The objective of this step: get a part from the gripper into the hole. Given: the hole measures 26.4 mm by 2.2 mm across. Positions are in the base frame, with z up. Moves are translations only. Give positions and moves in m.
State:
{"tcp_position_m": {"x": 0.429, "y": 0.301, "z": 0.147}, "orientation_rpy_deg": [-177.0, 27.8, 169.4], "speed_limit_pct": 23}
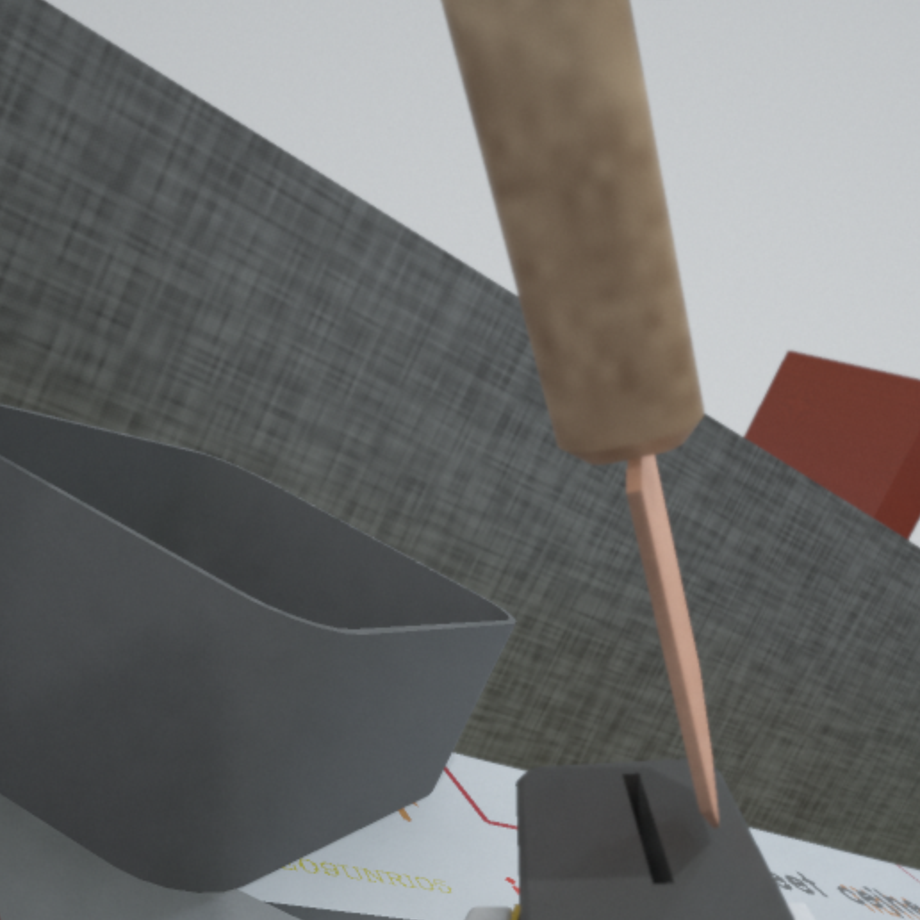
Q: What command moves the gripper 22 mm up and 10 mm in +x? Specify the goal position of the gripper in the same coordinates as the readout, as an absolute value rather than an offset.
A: {"x": 0.439, "y": 0.301, "z": 0.169}
